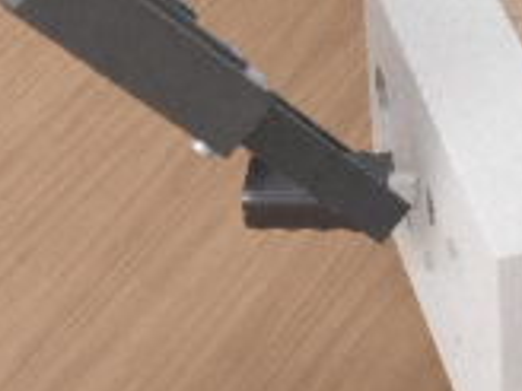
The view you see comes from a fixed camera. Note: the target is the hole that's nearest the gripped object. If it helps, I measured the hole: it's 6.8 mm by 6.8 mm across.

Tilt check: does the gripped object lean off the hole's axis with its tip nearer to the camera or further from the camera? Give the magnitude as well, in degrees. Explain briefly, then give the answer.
If it were straight, the gripped object would be seen about 80° from end-on
It's seen about 96° from end-on
Its rear end leans 96 - 80 = 16° further from the camera, so its tip points nearer to the camera
=> 16° nearer

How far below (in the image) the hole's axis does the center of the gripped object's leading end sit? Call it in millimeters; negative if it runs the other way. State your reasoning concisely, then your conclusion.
Tip at [417, 191], hole at [429, 206]
Gap along the axis ≈ 1.8 mm
Pushed straight in, it lands at [426, 189]
Its miss has a component of 17.1 px toward the top of the picture
Scale that way ≈ 5.37 px/mm
Offset = 17.1 / 5.37 = 3.2 mm
=> -3.2

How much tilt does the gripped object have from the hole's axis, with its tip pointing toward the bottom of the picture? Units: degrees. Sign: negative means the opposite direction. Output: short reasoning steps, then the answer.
Tip at [417, 191]
30 mm back along its center line: [258, 189]
If it were straight, that would be at [259, 223]
The difference has a component of 33.3 px toward the top of the picture
At about 5.36 px/mm, that's 33.3 / 5.36 = 6.2 mm
Its rear end leans asin(6.2 / 30) = 12° that way, so its tip points toward the bottom of the picture
=> 12

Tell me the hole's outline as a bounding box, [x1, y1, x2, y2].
[425, 188, 434, 225]

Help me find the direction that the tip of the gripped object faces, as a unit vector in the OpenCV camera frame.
[0.99, 0.03, -0.17]

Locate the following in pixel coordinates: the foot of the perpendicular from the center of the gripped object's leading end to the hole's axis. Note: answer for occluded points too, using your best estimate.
[420, 208]

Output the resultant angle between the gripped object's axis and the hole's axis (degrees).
19

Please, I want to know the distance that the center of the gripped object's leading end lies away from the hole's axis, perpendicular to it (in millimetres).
3.2
